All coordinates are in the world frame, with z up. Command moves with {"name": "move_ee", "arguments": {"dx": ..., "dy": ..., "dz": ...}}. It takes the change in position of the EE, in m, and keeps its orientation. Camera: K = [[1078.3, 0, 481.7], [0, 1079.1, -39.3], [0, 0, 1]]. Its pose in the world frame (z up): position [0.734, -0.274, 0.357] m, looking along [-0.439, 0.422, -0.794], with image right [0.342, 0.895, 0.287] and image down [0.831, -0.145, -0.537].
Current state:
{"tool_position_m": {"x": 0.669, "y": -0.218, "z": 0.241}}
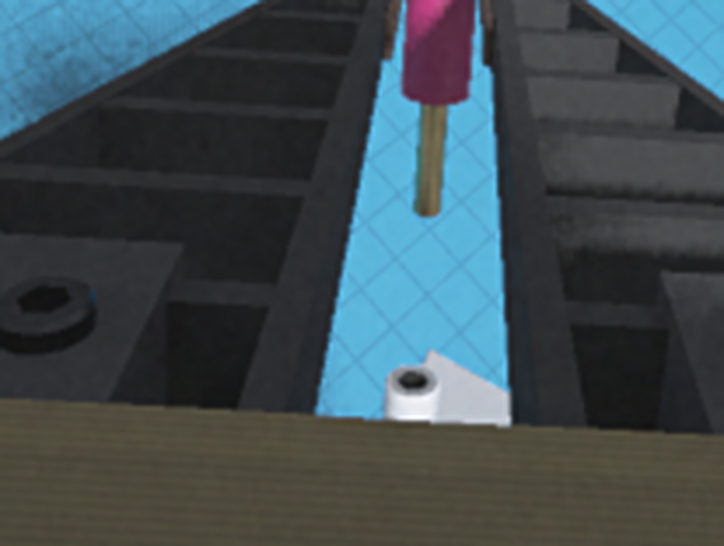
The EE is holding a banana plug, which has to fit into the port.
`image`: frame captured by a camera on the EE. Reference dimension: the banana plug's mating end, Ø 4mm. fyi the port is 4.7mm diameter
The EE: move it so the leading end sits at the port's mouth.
{"name": "move_ee", "arguments": {"dx": 0.017, "dy": -0.002, "dz": -0.025}}
